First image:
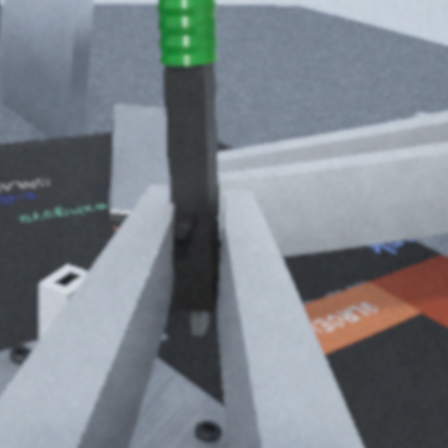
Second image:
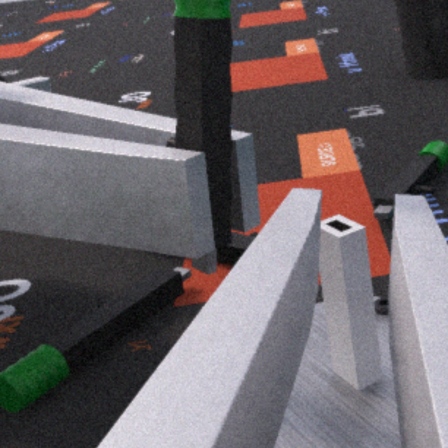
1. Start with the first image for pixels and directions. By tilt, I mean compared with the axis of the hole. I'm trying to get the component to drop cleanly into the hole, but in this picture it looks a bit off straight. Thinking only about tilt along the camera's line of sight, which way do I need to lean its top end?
Toward the camera
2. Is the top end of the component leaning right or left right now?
Left
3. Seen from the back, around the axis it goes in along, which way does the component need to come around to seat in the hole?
Clockwise
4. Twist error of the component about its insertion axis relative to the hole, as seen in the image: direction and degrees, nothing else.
counterclockwise 12°
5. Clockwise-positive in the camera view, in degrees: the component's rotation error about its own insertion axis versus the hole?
-12°
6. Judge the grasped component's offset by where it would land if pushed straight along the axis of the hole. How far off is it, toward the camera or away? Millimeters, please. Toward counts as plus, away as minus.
+16.3 mm
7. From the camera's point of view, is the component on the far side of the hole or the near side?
The near side
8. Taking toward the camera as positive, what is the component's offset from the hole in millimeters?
16.3 mm
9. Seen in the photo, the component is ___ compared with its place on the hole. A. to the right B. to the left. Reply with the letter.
A
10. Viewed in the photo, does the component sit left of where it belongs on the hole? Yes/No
No
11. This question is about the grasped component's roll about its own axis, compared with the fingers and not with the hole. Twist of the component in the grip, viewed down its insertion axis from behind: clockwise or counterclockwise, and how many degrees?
Clockwise 11°
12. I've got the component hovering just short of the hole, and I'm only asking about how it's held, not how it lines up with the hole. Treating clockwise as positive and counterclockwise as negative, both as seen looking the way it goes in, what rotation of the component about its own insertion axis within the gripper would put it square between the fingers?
-11°
